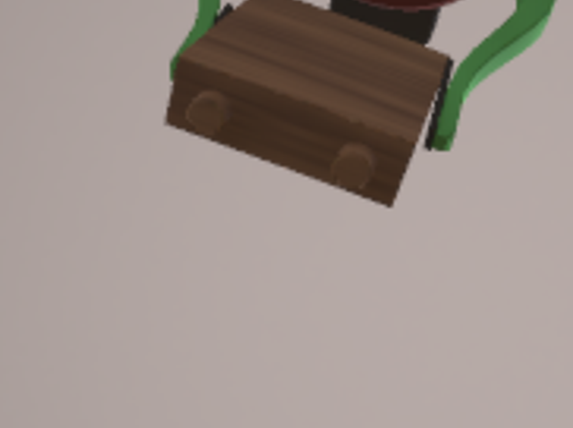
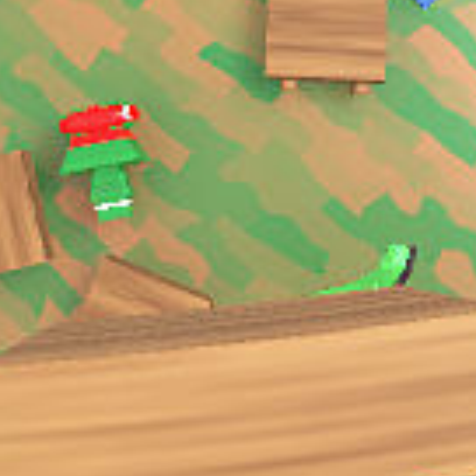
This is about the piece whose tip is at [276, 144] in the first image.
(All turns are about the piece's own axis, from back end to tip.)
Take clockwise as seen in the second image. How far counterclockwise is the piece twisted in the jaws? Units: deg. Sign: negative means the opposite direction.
6

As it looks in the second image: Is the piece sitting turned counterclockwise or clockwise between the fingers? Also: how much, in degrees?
6° counterclockwise

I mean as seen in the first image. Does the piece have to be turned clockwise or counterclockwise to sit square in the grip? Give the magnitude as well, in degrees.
6° counterclockwise

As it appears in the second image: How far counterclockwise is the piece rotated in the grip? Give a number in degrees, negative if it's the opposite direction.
6
